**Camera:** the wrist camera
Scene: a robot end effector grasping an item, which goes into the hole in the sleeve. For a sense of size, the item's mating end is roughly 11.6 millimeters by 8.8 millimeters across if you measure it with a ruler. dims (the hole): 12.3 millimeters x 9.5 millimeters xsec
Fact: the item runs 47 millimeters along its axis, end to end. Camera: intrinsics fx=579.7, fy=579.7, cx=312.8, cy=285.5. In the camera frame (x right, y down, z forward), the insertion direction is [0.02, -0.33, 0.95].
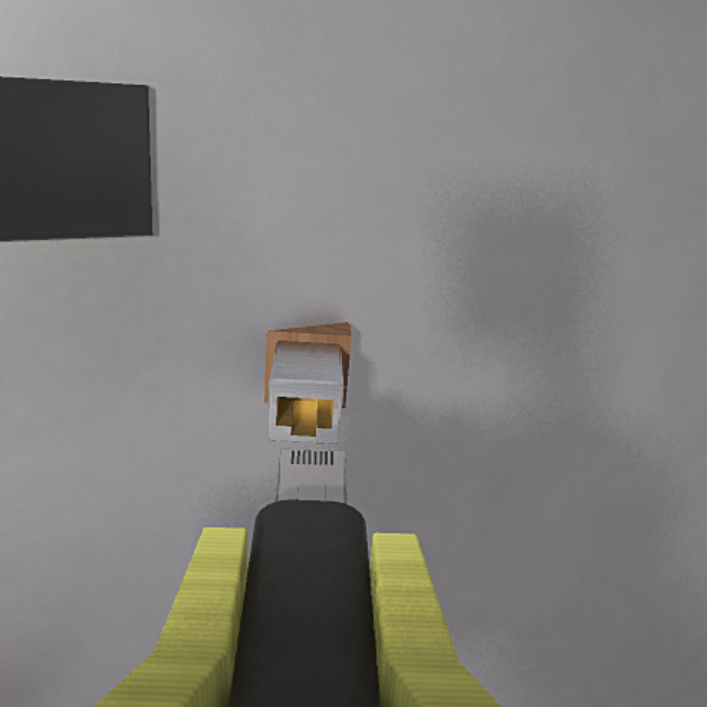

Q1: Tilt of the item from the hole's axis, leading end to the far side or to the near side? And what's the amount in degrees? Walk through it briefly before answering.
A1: Leading end at (312, 463)
30 mm back along its center line: (307, 615)
If it were straight, that would be at (308, 601)
The difference has a component of 14.5 px to the far side
At about 5.65 px/mm, that's 14.5 / 5.65 = 2.6 mm
Its tail end leans asin(2.6 / 30) = 5° that way, so its leading end points to the near side
Final answer: 5° to the near side
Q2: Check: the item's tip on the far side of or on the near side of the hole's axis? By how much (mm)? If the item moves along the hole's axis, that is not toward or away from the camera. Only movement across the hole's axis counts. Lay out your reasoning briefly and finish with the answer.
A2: Leading end at (312, 463), hole at (304, 412)
Gap along the axis ≈ 20.0 mm
Pushed straight in, it lands at (313, 406)
Its miss has a component of 6.7 px to the near side
Scale that way ≈ 4.05 px/mm
Offset = 6.7 / 4.05 = 1.7 mm
Final answer: 1.7 mm to the near side
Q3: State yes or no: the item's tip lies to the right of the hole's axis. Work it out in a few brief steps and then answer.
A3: Leading end at (312, 463), hole at (304, 412)
Gap along the axis ≈ 20.0 mm
Pushed straight in, it lands at (313, 406)
Its miss has a component of 8.8 px right
Scale that way ≈ 4.62 px/mm
Offset = 8.8 / 4.62 = 1.9 mm
Final answer: yes
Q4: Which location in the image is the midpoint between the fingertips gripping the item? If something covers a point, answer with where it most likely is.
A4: (309, 566)
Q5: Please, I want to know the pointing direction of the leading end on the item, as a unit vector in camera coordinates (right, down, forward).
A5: [0.02, -0.41, 0.91]
